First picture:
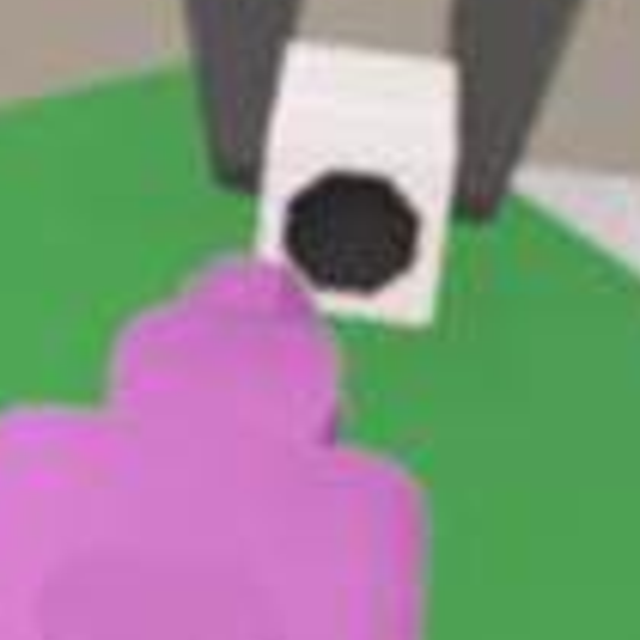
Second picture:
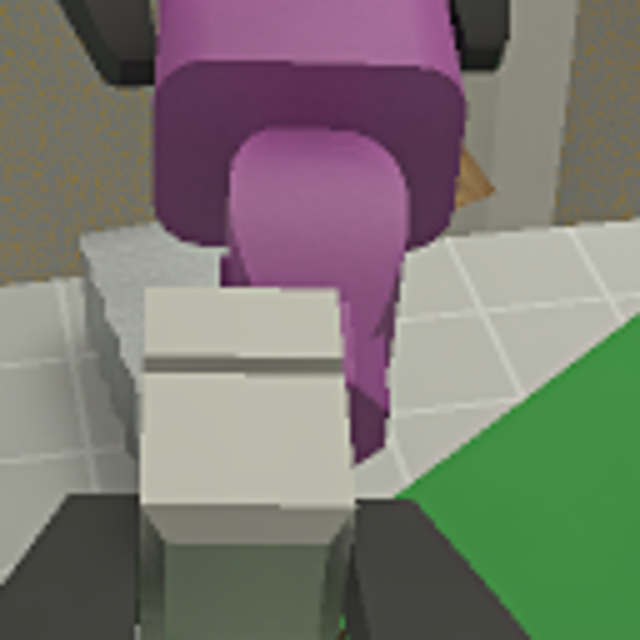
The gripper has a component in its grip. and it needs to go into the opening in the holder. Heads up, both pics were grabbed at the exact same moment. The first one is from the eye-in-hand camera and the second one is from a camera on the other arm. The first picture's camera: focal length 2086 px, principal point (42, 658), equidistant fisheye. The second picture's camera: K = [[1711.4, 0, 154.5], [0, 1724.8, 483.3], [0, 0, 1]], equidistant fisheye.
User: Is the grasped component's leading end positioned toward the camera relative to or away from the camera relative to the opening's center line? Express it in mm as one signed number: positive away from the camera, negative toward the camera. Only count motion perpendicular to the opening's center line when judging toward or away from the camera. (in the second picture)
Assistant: 8.9
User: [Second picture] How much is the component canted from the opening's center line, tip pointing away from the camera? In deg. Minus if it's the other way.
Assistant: 0
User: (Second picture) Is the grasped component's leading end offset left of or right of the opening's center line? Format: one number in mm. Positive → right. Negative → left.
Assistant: 6.5
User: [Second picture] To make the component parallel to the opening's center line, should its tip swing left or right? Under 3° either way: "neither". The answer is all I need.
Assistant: neither
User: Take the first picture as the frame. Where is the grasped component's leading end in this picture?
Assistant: (250, 314)
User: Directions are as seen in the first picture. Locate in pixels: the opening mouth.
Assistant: (351, 233)
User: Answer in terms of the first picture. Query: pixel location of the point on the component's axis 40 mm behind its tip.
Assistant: (185, 593)
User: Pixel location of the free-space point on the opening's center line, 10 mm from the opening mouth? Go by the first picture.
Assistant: (344, 289)
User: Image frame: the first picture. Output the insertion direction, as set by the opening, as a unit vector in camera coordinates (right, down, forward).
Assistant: [0.18, -0.60, 0.78]
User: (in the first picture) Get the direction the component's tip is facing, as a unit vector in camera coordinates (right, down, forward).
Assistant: [0.19, -0.60, 0.78]
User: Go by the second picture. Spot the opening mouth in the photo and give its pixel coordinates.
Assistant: (238, 358)
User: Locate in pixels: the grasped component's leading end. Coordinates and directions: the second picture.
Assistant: (322, 429)
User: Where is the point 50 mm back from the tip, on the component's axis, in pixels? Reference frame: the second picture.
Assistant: (303, 89)
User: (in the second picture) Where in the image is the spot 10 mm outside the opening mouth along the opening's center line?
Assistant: (235, 276)
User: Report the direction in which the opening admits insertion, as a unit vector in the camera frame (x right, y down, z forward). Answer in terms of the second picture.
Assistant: [-0.02, 0.73, -0.68]
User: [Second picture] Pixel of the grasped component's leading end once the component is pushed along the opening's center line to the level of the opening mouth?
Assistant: (323, 434)
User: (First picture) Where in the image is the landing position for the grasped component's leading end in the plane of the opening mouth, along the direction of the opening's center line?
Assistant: (251, 311)
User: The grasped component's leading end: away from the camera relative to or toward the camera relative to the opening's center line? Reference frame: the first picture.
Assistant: away
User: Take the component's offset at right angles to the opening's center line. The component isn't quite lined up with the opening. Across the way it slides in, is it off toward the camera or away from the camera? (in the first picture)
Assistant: away
